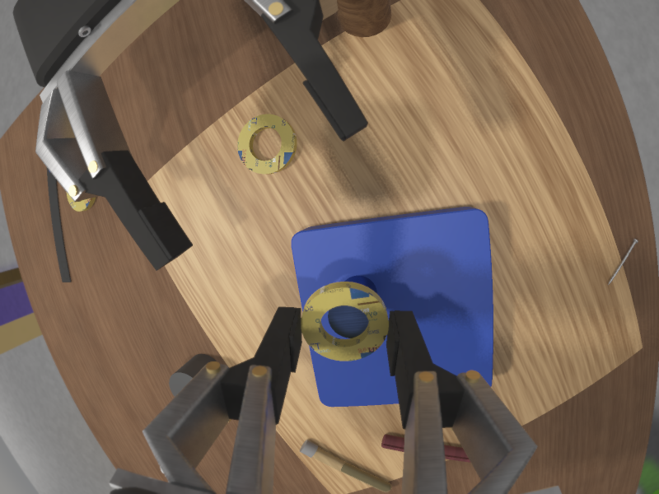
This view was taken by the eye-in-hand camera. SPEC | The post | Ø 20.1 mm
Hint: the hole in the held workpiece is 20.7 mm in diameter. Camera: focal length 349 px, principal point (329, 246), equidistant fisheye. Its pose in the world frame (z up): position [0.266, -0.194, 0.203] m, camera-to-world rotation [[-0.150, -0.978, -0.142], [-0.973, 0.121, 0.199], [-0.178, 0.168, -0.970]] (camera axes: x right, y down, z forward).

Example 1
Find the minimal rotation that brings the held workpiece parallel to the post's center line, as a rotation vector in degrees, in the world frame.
[-5, 11, 0]
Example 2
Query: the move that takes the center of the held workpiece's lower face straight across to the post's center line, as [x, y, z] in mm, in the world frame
[-0.9, -1.7, 0.0]
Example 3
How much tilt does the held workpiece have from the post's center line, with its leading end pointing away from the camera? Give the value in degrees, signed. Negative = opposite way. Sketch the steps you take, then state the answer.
If it were straight, the held workpiece would be seen about 23° from end-on
It's seen about 32° from end-on
Its rear end leans 32 - 23 = 9° away from the camera, so its leading end points towards the camera
Answer: -9
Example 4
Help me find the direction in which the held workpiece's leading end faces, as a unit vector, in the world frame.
[0.19, 0.09, -0.98]
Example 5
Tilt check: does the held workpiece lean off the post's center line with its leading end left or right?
left
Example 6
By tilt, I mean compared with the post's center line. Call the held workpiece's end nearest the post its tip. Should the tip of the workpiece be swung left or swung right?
It should be swung right.
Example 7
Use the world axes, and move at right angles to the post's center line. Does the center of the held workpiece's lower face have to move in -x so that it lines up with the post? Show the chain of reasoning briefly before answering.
Move right ≈ 2.0 mm, along [-0.44, -0.90, 0.00]
Move away from the camera ≈ 0.0 mm, along [-0.90, 0.44, 0.00]
x: 2.0 × -0.44 + 0.0 × -0.9 = -0.9 mm
Answer: yes
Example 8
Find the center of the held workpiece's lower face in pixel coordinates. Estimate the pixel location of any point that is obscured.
(344, 319)
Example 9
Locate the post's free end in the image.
(350, 317)
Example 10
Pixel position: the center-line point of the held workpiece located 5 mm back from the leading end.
(344, 325)
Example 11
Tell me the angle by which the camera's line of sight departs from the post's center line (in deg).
22
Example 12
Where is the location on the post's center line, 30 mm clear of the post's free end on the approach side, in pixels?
(340, 347)
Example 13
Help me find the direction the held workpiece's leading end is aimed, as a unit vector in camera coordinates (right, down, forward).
[0.06, -0.34, 0.94]
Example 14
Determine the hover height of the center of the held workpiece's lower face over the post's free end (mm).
4.0
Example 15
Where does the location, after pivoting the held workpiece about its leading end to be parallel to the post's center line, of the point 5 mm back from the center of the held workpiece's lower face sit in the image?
(343, 323)
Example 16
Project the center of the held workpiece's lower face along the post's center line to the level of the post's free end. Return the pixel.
(346, 316)
